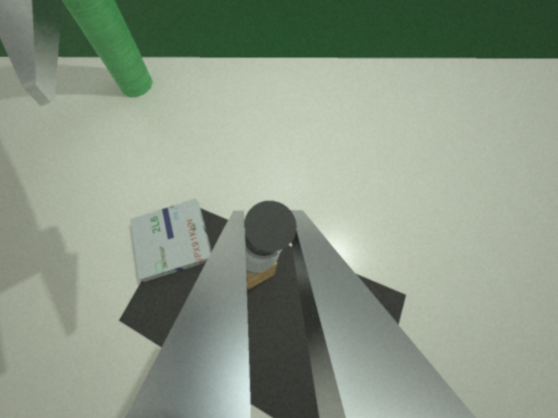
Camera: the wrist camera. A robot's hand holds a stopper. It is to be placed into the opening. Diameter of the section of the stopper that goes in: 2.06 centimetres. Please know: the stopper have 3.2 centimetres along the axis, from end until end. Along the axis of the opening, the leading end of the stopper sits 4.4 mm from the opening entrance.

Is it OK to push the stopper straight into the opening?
Yes. It's lined up and straight, so push it straight in.
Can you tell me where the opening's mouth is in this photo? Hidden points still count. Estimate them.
(262, 237)
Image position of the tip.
(263, 236)
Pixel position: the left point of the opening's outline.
(243, 237)
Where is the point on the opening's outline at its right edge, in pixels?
(281, 236)
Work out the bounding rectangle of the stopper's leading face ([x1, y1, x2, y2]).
[247, 220, 279, 252]
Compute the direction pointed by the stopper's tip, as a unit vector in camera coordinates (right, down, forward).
[0.06, 0.23, 0.97]
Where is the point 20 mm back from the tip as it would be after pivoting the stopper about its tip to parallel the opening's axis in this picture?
(267, 230)
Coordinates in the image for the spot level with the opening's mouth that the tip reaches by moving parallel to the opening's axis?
(262, 237)
